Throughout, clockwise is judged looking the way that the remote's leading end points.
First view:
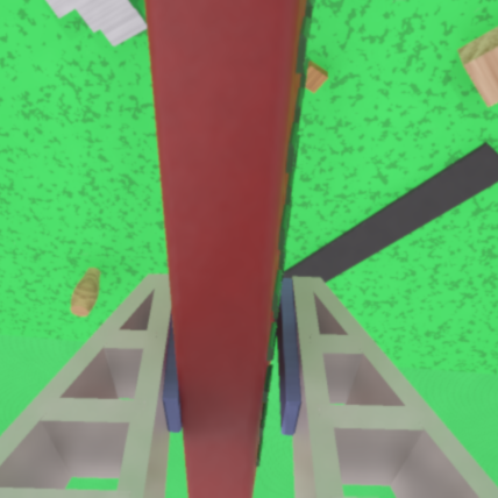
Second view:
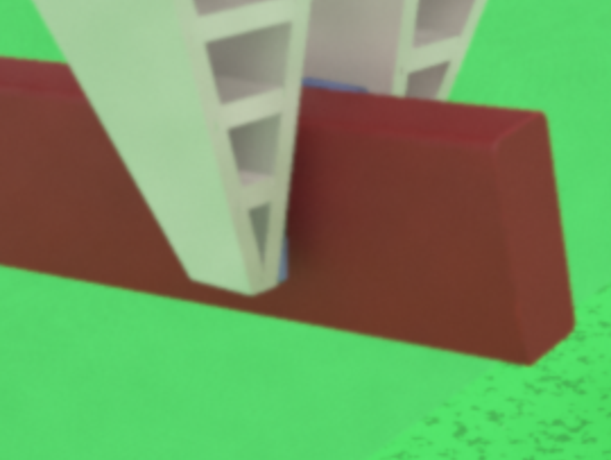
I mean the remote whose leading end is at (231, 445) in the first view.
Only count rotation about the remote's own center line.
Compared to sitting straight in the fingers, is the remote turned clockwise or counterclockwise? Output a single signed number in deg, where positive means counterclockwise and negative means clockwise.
-8.9
